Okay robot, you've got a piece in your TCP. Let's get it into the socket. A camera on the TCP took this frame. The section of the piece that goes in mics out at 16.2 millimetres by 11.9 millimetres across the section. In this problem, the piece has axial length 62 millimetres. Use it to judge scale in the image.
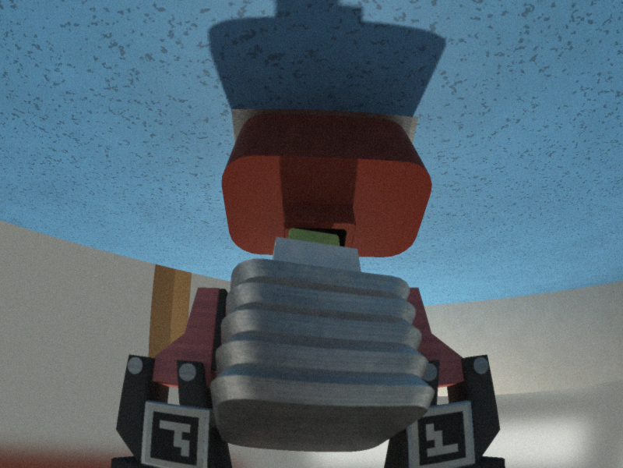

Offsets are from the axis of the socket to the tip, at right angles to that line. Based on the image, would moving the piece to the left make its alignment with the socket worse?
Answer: Yes
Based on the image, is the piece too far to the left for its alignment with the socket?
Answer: Yes
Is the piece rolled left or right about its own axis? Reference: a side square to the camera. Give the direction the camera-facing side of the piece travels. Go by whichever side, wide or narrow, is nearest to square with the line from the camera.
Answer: Right
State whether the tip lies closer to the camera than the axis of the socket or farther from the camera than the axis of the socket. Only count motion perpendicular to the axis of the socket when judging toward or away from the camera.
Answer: Closer
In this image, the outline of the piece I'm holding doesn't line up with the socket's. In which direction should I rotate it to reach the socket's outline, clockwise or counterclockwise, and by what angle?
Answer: Counterclockwise, 9°.
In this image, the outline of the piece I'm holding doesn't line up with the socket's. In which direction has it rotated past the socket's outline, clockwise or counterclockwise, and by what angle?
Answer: Clockwise, 9°.
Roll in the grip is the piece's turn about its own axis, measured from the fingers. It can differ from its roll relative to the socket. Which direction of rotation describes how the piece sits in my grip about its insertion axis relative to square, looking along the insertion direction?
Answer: Clockwise
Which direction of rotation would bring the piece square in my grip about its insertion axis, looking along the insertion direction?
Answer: Counterclockwise
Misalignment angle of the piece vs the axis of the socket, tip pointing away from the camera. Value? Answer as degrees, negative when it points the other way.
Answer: 2
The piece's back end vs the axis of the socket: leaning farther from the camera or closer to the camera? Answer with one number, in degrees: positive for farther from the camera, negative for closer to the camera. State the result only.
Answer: -2
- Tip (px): (310, 244)
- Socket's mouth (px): (318, 243)
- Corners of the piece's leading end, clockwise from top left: (290, 227), (337, 234), (329, 259), (285, 253)
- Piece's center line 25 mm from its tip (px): (311, 304)
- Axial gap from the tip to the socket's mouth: 2.4 mm
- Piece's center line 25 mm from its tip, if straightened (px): (311, 306)
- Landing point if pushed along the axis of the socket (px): (310, 239)
